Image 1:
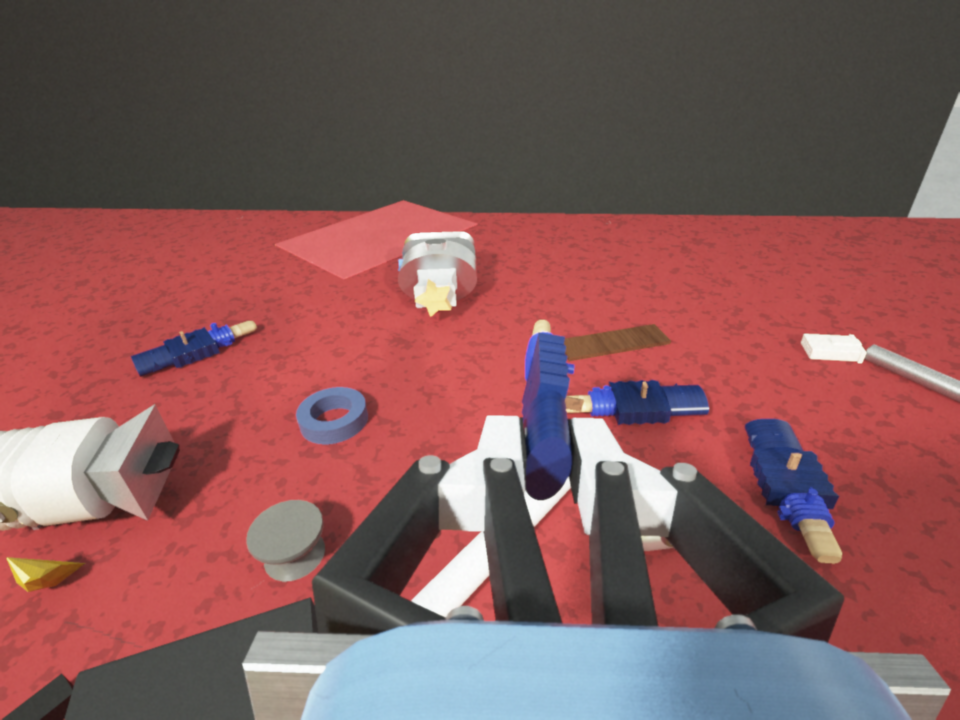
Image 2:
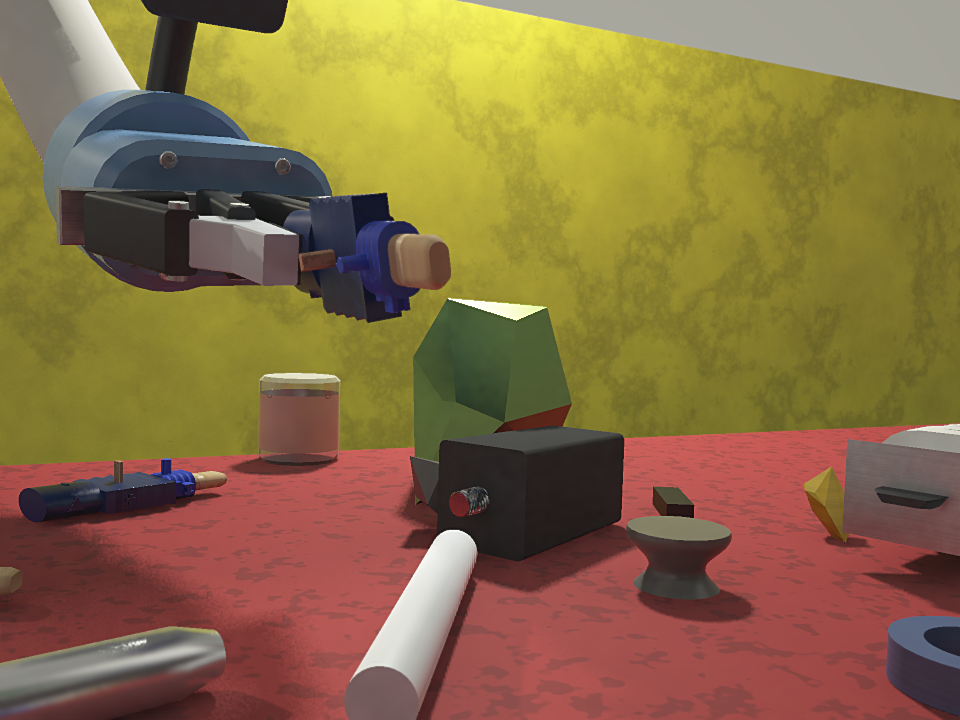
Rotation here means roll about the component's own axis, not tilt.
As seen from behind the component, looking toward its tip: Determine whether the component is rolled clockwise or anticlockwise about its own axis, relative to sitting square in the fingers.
Clockwise

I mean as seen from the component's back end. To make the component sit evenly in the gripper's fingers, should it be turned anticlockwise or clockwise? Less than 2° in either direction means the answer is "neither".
Anticlockwise
